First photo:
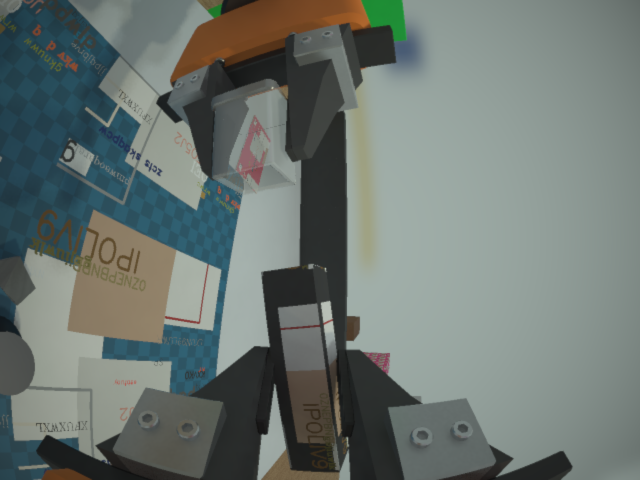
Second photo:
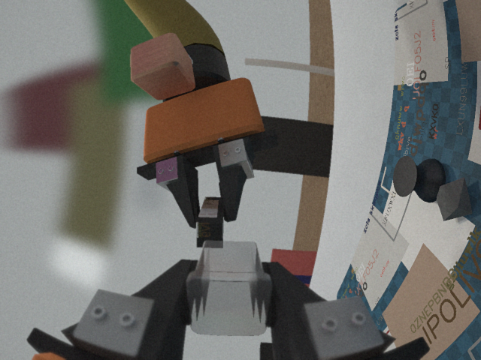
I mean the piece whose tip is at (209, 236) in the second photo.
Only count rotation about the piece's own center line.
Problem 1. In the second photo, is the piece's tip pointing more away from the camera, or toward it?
Toward

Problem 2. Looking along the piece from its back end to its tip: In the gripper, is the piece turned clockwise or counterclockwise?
Counterclockwise
